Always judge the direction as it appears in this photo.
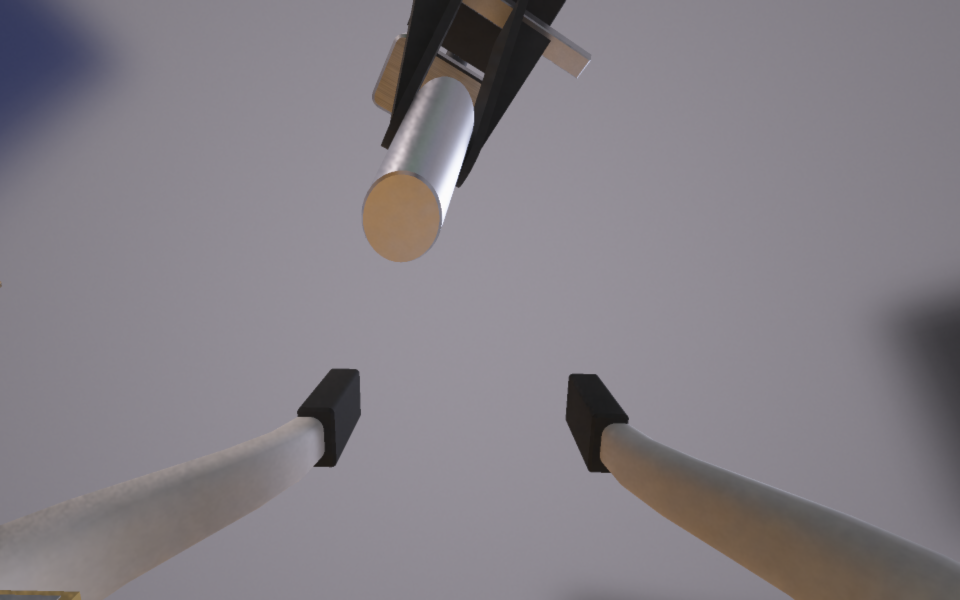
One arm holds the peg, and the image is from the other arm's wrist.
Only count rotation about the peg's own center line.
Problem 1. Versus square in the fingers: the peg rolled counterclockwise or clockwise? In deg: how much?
Counterclockwise, 9 degrees
